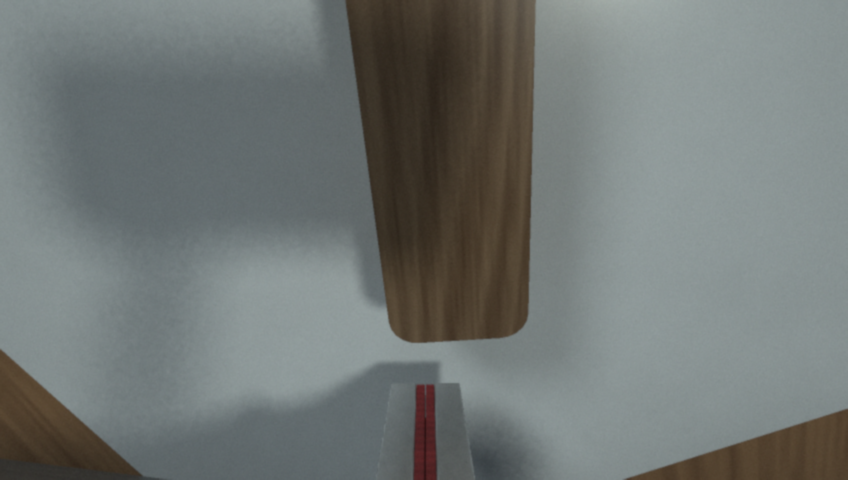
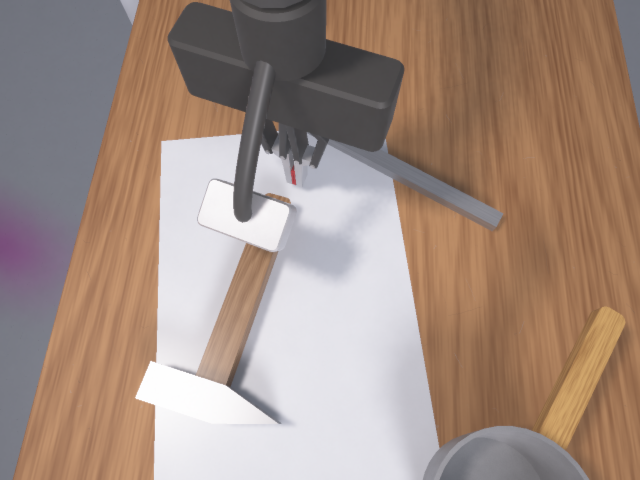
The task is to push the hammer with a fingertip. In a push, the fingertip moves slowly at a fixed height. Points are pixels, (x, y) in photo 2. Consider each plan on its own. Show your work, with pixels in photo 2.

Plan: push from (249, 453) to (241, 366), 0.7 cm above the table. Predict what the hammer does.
Center of mass: (205, 386)
Looking along the push, its line passes 3.2 cm right of the center of mass.
Pushing on the right turns it counterclockwise.
Answer: It slides, and turns counterclockwise by about 45° (seen from above).

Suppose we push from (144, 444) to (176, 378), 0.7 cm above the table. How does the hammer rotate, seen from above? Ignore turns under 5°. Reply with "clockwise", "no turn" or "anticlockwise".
Center of mass: (205, 386)
Looking along the push, its line passes 2.9 cm left of the center of mass.
Pushing on the left turns it clockwise.
Answer: clockwise
